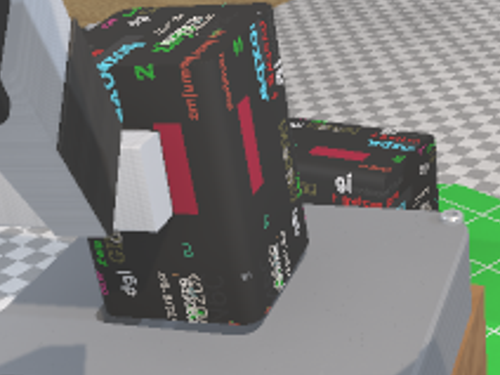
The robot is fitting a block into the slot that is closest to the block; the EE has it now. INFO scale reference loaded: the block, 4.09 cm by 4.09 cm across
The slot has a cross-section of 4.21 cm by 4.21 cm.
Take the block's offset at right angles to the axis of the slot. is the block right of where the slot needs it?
yes
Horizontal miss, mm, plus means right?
1.8 mm
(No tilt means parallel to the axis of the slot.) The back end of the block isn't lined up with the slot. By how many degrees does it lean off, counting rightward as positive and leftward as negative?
-2°
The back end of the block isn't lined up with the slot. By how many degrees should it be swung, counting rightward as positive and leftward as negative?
+2°
